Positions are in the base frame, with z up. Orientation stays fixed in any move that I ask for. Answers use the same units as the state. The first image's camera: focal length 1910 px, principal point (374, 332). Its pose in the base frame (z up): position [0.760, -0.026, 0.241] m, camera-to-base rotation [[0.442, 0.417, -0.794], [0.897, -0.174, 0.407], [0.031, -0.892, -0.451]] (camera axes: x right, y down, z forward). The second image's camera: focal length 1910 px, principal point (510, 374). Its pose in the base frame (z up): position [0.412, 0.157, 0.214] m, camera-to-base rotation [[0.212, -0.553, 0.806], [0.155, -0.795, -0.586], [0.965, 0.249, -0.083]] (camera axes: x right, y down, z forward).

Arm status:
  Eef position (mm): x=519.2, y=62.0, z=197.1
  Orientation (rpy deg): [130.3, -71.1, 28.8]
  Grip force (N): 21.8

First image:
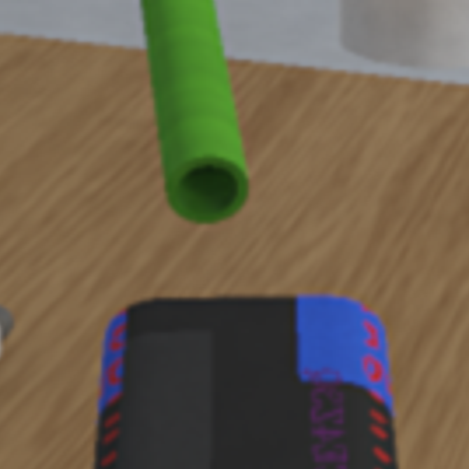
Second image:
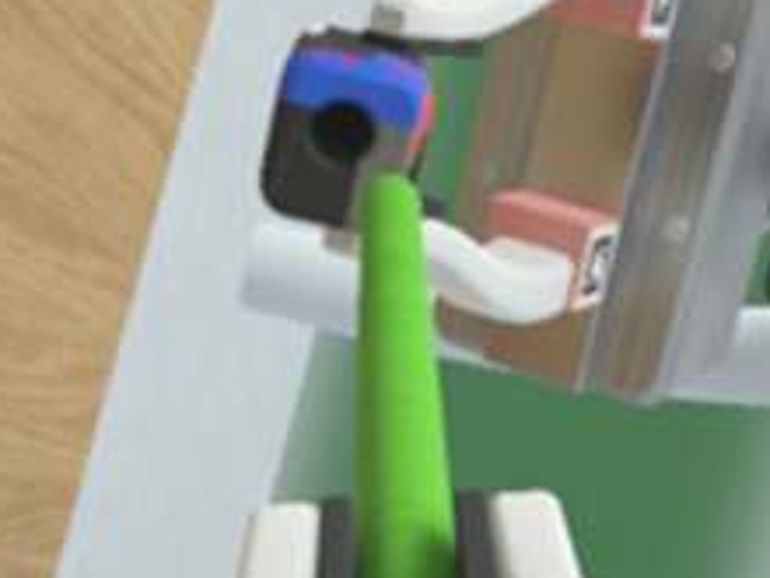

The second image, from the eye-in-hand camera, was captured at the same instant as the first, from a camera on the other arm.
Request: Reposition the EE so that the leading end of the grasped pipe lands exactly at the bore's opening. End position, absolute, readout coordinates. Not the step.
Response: x=536.1, y=60.5, z=186.3
